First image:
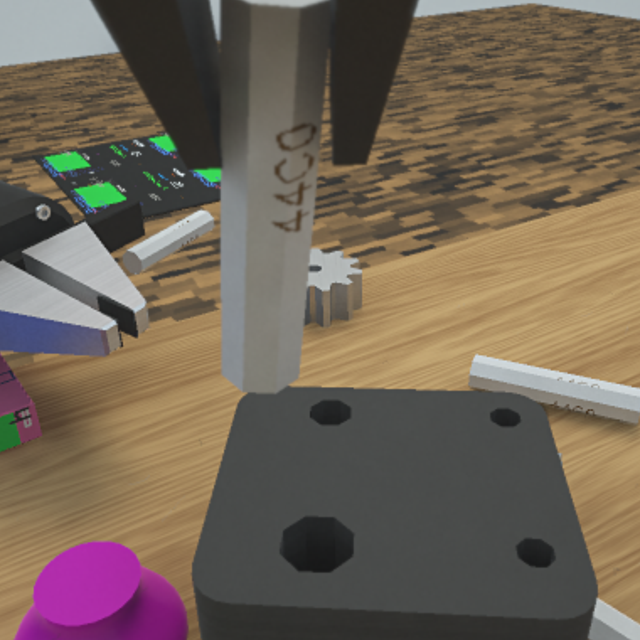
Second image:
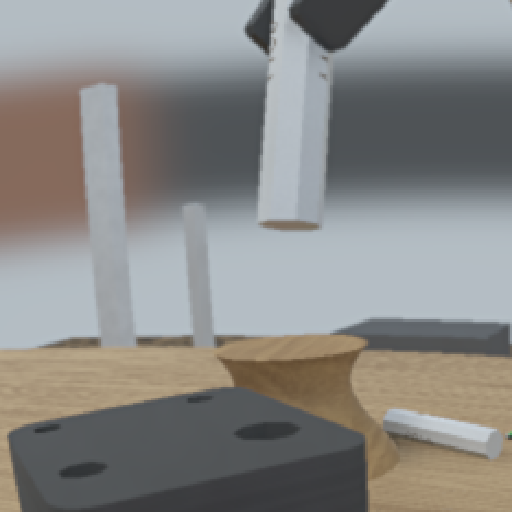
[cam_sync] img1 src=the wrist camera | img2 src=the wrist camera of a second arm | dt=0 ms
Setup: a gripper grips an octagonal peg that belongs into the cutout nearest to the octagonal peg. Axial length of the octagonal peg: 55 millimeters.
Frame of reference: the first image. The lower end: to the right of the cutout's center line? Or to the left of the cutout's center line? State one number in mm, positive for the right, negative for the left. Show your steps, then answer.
Lower end at (261, 364), cutout at (317, 543)
Gap along the axis ≈ 41.2 mm
Pushed straight in, it lands at (274, 560)
Its miss has a component of 43.4 px to the left
Scale that way ≈ 5.62 px/mm
Offset = 43.4 / 5.62 = 7.7 mm
Final answer: -7.7
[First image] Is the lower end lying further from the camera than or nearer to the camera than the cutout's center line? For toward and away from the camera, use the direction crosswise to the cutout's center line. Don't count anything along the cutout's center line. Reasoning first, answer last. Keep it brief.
The first image: lower end at (261, 364), cutout at (317, 543)
The second image: lower end at (289, 225), cutout at (267, 430)
Let g be the gap along the axis, d the offset away from the first image's camera, and s the offset to the right in the first image
s ≈ -7.7 mm
In the first image it looks 25.8 mm out along the axis: 0.69 g + 0.73 d + 0.03 s = 25.8
In the second image it looks 38.5 mm out along the axis: 0.96 g - 0.14 d + 0.22 s = 38.5
Solving: g = 41.4 mm, d = -3.4 mm
Final answer: Nearer
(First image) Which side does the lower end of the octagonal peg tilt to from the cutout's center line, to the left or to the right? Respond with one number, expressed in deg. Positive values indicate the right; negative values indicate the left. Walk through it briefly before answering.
Lower end at (261, 364)
50 mm back along its center line: (275, 34)
If it were straight, that would be at (236, 10)
The difference has a component of 39.1 px to the right
At about 8.9 px/mm, that's 39.1 / 8.9 = 4.4 mm
Its rear end leans asin(4.4 / 50) = 5° that way, so its lower end points to the left
Final answer: -5
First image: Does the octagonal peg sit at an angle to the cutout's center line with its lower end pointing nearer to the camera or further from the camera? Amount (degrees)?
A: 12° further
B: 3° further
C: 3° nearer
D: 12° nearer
A
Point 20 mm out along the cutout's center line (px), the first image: (314, 457)
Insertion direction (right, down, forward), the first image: [0.02, 0.87, 0.48]
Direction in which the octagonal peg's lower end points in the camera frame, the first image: [-0.08, 0.76, 0.64]
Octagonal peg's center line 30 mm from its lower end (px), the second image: (299, 79)
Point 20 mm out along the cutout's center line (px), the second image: (260, 334)
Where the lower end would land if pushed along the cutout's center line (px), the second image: (302, 434)
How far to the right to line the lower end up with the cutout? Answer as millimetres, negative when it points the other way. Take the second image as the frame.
-7.0
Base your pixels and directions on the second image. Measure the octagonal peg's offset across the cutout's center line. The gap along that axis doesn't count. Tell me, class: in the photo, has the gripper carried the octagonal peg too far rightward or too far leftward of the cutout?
It has carried it too far rightward.
